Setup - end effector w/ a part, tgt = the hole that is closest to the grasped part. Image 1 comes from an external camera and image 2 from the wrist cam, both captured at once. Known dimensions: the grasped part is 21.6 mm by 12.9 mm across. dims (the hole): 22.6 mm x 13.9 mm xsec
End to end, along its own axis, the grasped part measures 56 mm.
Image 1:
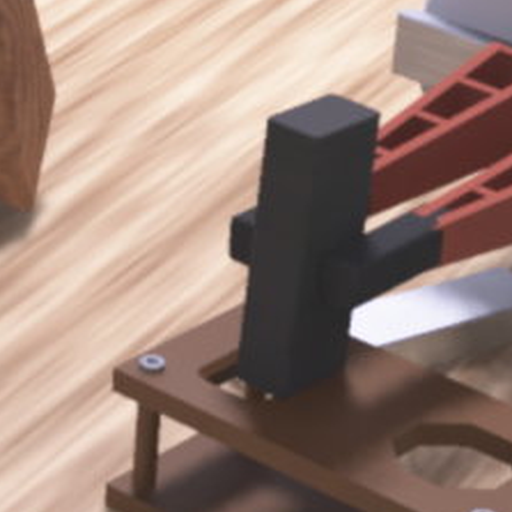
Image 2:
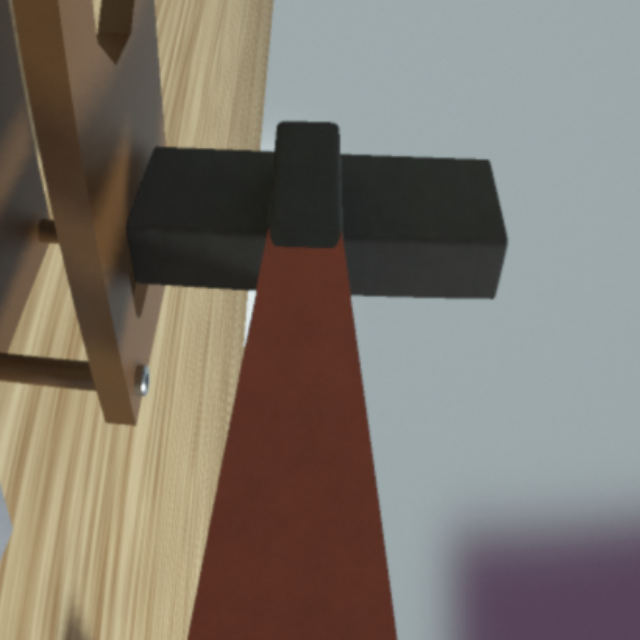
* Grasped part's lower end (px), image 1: [290, 373]
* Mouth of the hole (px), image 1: [264, 367]
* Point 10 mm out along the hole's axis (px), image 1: [268, 322]
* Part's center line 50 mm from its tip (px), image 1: [320, 143]
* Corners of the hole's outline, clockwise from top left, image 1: [201, 373], [271, 336], [325, 360], [256, 398]
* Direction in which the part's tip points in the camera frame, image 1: [-0.10, 0.92, 0.39]
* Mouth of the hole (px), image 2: [146, 236]
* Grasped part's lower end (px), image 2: [145, 212]
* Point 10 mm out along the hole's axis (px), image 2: [204, 239]
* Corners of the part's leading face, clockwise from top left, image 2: [155, 142], [162, 202], [135, 287], [124, 225]
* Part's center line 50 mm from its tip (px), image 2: [455, 226]
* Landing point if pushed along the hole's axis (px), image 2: [141, 212]
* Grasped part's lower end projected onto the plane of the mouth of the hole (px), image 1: [290, 376]
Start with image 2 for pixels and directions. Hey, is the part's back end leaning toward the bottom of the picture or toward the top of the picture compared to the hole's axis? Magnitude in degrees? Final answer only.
Down, 1 degree
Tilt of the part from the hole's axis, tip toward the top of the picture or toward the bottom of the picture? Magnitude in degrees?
Up, 1 degree
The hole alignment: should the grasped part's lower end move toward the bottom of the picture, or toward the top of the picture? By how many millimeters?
Down, 3.9 mm
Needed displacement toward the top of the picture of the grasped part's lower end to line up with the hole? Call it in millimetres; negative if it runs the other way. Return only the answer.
-3.9
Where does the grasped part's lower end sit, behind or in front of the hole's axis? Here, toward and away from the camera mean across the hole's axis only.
In front
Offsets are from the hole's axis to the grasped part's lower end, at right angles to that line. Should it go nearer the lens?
No
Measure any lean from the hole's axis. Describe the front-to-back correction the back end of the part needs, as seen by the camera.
Leaning away from the camera
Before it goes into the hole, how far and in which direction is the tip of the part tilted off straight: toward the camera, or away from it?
2° away from the camera
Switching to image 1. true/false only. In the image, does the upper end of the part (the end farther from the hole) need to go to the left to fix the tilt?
true
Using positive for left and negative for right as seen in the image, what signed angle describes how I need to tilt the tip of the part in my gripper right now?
-2°
